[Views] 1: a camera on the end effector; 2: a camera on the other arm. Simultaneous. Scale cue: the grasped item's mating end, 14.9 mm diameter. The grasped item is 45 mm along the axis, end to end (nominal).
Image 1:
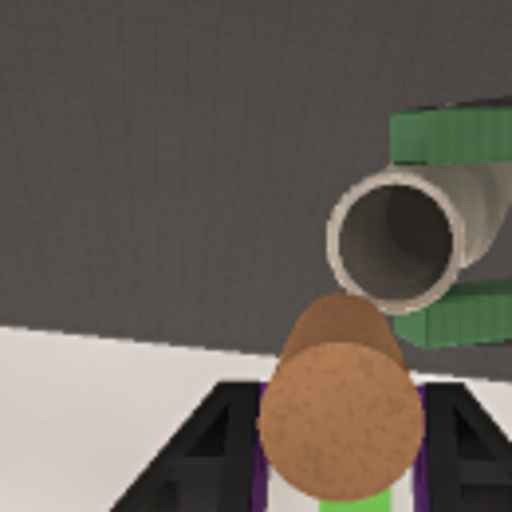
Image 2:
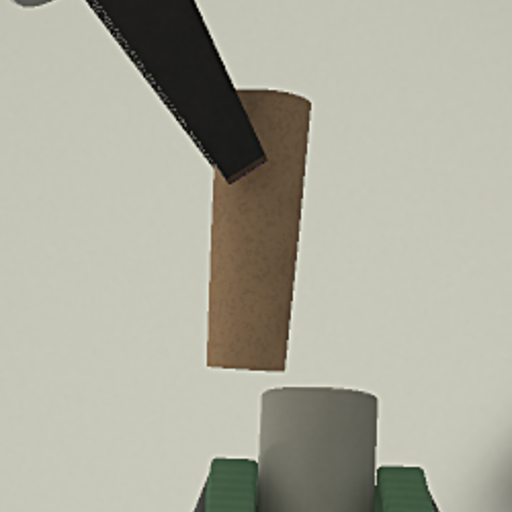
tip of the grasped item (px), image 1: [342, 342]
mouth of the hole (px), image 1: [395, 243]
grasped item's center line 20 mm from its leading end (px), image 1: [341, 371]
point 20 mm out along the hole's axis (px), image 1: [371, 263]
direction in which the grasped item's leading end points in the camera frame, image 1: [0.01, -0.30, 0.95]
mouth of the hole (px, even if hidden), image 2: [319, 395]
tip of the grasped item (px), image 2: [245, 369]
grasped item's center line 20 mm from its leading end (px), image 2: [253, 251]
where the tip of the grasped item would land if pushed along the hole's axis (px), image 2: [244, 398]
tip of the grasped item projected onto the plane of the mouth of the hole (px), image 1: [348, 335]
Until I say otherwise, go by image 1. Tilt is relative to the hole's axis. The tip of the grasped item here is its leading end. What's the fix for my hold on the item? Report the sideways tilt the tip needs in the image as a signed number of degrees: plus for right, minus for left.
11°
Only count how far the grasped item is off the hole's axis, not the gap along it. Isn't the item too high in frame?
No
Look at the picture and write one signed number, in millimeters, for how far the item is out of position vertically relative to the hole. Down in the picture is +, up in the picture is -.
+13 mm
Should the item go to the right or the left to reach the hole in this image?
The right
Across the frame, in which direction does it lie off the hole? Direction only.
left
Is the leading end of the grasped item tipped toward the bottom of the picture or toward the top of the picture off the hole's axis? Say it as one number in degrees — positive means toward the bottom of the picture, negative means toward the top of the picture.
2
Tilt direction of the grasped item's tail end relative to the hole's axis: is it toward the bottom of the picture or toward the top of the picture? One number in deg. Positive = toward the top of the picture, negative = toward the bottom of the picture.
2
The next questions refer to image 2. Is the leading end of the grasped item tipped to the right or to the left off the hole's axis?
left
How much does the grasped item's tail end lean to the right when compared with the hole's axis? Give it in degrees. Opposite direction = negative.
2
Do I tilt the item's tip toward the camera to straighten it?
Yes.
